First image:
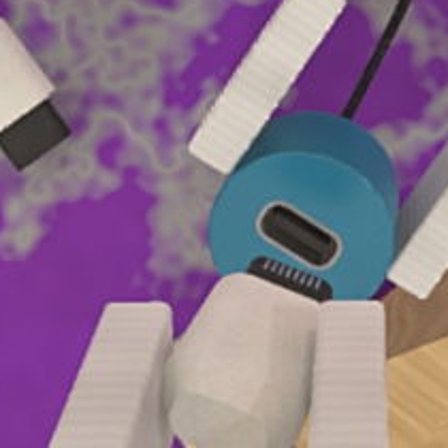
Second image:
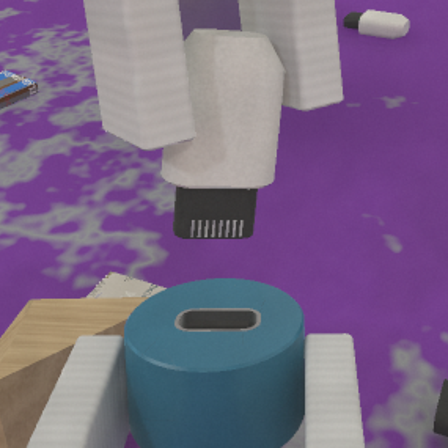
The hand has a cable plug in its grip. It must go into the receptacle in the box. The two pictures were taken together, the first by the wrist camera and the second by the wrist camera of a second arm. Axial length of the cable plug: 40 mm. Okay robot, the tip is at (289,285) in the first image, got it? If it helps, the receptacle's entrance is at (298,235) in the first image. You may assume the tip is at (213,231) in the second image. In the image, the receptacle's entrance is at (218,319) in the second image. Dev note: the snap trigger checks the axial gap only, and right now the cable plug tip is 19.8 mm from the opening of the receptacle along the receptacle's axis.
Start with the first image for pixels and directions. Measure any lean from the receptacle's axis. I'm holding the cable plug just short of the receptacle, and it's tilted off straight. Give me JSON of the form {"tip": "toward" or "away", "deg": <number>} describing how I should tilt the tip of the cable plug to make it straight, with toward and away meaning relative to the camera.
{"tip": "toward", "deg": 1.9}
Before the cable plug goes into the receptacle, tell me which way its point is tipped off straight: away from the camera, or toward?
Away
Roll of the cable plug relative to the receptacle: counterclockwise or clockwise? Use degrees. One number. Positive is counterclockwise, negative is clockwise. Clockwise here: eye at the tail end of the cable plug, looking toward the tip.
15.5
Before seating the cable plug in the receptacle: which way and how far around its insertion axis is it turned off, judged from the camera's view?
counterclockwise 15.5°
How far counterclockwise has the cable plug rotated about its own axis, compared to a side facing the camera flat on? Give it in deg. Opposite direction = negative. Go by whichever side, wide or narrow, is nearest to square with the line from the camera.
6.9
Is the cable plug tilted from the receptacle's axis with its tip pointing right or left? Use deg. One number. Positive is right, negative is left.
6.2
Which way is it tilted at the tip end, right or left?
right
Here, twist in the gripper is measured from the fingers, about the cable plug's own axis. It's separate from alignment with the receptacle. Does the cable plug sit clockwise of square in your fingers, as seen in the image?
Yes
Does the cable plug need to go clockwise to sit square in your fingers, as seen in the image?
No
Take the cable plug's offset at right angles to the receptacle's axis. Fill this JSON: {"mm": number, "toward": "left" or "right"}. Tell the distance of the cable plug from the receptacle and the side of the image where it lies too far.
{"mm": 0.8, "toward": "right"}
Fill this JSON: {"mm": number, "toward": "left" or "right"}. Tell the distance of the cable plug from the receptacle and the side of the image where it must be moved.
{"mm": 0.8, "toward": "left"}
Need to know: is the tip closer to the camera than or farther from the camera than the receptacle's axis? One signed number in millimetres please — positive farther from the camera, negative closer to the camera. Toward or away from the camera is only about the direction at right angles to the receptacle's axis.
-1.8
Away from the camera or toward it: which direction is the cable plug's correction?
Away from the camera.
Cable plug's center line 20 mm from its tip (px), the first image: (257,348)
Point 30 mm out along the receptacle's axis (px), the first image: (273,327)
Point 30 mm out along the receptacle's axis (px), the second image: (213,179)
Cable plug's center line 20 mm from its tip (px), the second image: (221,133)
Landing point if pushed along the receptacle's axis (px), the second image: (216,324)
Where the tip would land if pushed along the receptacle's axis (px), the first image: (305,228)
